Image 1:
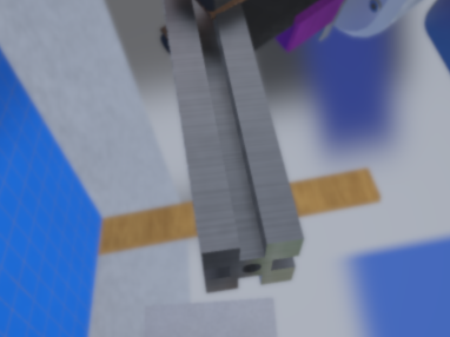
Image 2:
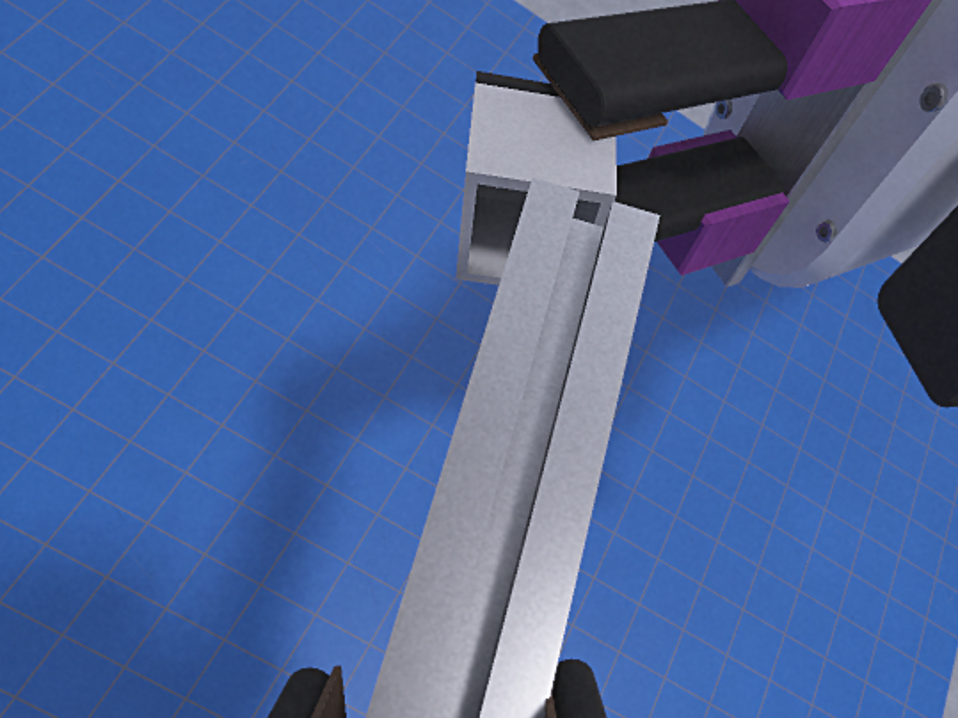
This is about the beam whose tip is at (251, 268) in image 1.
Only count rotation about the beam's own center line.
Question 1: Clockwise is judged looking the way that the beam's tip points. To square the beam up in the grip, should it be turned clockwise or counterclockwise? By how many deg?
Counterclockwise, 6.1 degrees

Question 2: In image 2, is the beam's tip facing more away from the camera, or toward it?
Away

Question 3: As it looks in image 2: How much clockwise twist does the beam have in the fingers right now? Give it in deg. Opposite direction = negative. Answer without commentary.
6.1

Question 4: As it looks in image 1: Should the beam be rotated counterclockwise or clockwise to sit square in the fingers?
Clockwise
